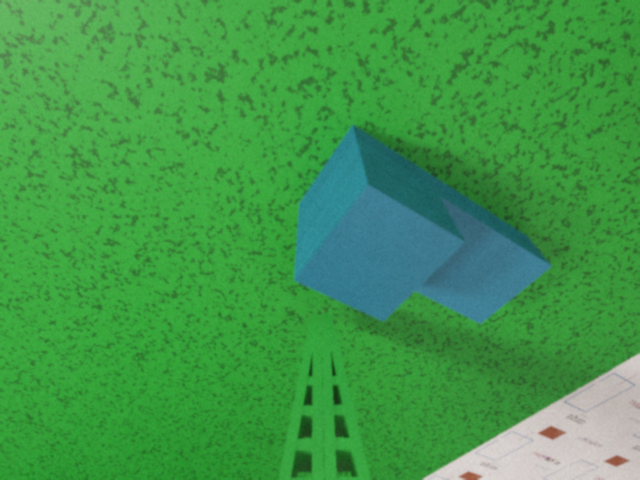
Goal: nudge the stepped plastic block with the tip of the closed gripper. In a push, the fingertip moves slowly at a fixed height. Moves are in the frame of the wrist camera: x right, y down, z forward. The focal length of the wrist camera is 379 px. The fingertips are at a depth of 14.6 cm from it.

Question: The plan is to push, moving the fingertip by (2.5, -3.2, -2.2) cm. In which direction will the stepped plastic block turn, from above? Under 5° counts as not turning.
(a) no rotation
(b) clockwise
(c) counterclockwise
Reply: a

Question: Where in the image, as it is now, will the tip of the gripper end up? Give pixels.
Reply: (397, 242)

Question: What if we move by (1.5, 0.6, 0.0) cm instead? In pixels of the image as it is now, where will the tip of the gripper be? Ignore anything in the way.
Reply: (361, 341)
